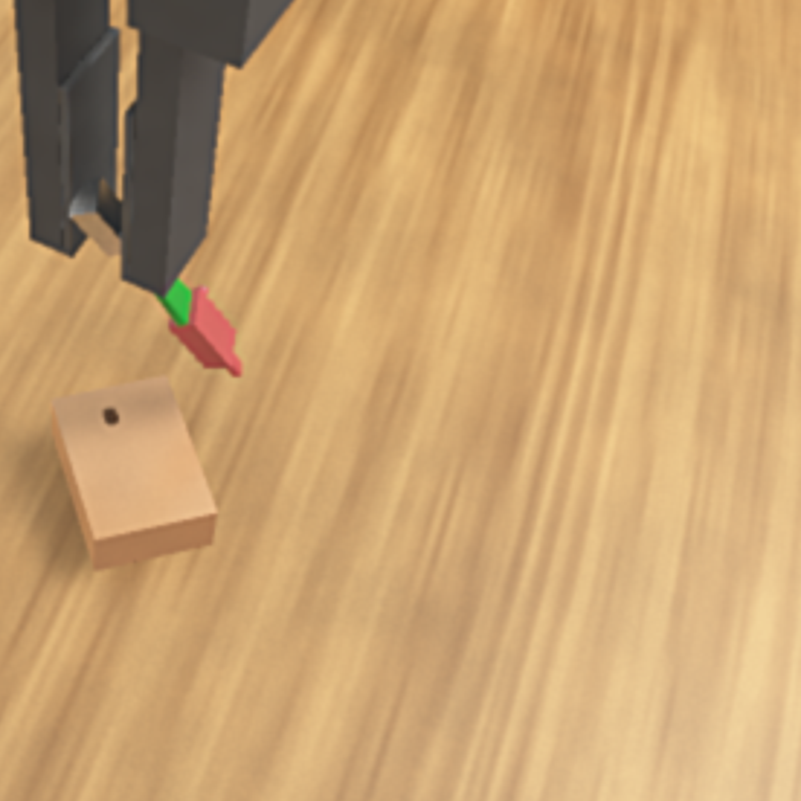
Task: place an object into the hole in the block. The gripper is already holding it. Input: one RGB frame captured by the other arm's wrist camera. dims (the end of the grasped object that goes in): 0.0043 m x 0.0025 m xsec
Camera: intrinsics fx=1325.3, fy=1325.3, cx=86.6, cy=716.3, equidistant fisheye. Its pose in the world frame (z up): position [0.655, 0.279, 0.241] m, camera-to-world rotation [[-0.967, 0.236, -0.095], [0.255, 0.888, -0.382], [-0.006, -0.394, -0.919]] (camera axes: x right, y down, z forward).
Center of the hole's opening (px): [110, 416]
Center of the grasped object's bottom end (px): [239, 371]
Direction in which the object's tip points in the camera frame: [0.45, 0.19, 0.87]
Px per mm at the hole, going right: 4.7
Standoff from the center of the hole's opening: 4.4 mm
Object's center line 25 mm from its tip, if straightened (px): [250, 295]
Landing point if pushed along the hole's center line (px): [237, 384]
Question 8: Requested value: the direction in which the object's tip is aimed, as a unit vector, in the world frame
[-0.47, -0.05, -0.88]
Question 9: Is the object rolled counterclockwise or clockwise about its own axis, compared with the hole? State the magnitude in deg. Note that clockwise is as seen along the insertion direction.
Unclear from this view: somewhere between 34° clockwise and 8° counterclockwise. I'd look again from closer, or from another side.
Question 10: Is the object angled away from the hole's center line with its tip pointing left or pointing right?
Right
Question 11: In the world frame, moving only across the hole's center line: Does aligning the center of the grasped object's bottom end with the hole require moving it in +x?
Yes
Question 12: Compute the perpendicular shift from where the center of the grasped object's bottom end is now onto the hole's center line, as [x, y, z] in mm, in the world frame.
[28.8, 1.5, 0.0]
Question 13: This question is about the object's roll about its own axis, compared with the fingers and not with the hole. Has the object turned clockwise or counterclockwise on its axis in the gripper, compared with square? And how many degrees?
Can't tell exactly from this view: somewhere between 4° clockwise and 38° counterclockwise. I'd look again from closer, or from another side.
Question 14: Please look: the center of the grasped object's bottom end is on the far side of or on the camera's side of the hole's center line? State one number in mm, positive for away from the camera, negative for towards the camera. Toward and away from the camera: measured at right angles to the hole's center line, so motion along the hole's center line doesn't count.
11.5
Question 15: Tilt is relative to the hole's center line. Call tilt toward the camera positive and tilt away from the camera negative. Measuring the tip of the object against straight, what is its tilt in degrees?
-13°
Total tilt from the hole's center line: 28°
